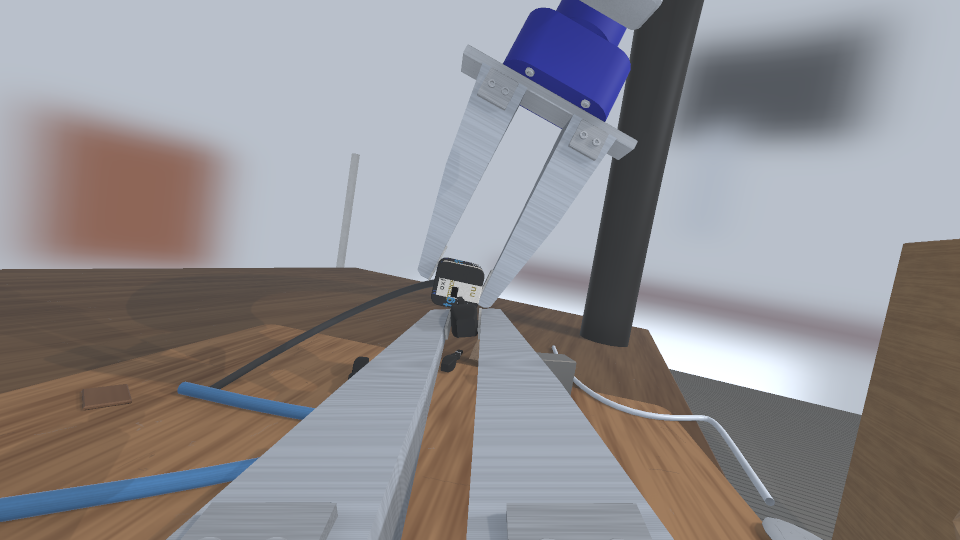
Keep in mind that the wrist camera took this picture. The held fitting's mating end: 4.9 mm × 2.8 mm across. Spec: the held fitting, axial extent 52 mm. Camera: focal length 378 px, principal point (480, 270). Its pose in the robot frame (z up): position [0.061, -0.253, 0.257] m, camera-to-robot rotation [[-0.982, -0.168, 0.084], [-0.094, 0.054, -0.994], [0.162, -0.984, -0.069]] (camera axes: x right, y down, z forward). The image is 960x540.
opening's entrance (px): (454, 292)
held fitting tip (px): (459, 301)
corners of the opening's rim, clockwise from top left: (452, 286), (458, 287), (456, 297), (450, 296)
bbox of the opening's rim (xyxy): [450, 286, 458, 297]
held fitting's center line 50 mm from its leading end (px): (465, 326)
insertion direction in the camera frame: [-0.07, -0.16, 0.98]
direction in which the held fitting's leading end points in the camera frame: [-0.09, -0.08, 0.99]
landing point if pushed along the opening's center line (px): (459, 296)
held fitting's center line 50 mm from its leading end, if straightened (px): (462, 337)
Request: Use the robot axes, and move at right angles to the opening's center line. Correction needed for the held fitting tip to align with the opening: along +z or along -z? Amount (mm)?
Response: +z, 1.6 mm
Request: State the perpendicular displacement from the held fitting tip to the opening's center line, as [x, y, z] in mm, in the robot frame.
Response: [2.6, 0.6, 1.6]
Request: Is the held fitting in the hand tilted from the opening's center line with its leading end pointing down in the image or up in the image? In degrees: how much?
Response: down, 4 deg
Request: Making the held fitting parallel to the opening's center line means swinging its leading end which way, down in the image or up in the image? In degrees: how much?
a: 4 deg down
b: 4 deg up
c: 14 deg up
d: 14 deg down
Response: b
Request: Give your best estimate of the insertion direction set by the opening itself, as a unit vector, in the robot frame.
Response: [0.18, -0.98, 0.08]
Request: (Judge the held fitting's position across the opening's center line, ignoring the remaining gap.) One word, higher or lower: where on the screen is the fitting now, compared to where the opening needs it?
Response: lower
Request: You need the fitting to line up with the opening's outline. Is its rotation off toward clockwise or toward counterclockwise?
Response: It's off toward counterclockwise.
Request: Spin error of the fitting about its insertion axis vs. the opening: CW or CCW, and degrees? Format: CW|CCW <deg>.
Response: CCW 16
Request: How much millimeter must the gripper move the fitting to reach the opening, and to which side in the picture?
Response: 2.3 mm to the left
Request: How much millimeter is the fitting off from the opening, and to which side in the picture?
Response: 2.3 mm to the right
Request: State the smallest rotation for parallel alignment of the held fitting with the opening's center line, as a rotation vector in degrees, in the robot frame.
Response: [-4, -1, 0]
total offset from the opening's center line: 3.1 mm
